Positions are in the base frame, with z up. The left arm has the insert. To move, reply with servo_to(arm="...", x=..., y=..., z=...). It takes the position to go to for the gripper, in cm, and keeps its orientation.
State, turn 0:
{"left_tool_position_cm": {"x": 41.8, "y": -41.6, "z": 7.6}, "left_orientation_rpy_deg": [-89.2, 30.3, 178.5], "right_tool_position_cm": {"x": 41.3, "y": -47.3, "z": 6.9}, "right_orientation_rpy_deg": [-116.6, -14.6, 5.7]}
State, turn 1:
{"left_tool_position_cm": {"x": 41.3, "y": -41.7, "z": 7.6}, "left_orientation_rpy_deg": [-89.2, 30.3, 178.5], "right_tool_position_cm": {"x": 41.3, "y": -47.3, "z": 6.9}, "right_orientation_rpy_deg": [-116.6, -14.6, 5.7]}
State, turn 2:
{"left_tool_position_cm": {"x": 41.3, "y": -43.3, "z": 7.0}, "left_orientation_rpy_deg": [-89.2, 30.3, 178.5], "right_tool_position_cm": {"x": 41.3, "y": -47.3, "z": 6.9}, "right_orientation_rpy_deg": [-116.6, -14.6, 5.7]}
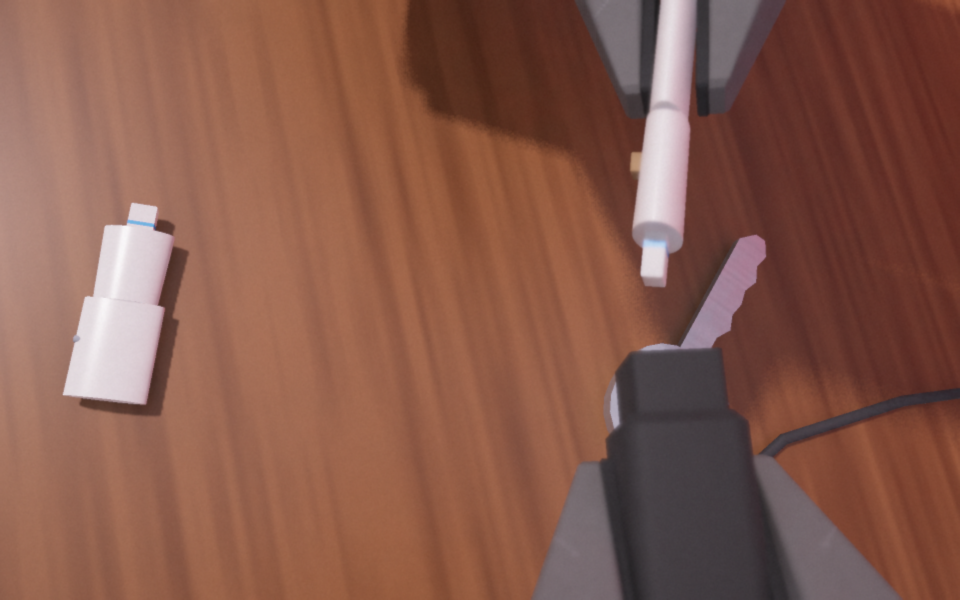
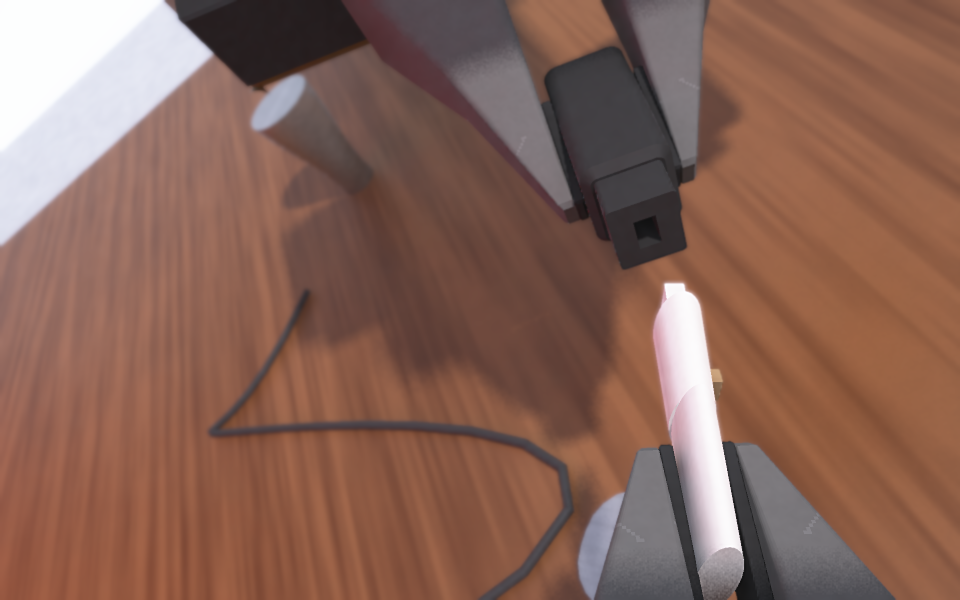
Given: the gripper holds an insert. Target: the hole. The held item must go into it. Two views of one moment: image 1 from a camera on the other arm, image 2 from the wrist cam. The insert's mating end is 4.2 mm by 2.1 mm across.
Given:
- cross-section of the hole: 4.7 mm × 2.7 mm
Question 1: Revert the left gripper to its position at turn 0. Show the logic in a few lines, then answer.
Now at {"x": 41.3, "y": -43.3, "z": 7.0}
Move by {"x": 0.5, "y": 1.7, "z": 0.6}
x: 41.3 + 0.5 = 41.8
y: -43.3 + 1.7 = -41.6
z: 7.0 + 0.6 = 7.6
Answer: servo_to(arm="left", x=41.8, y=-41.6, z=7.6)
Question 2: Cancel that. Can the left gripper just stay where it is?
servo_to(arm="left", x=41.3, y=-43.3, z=7.0)
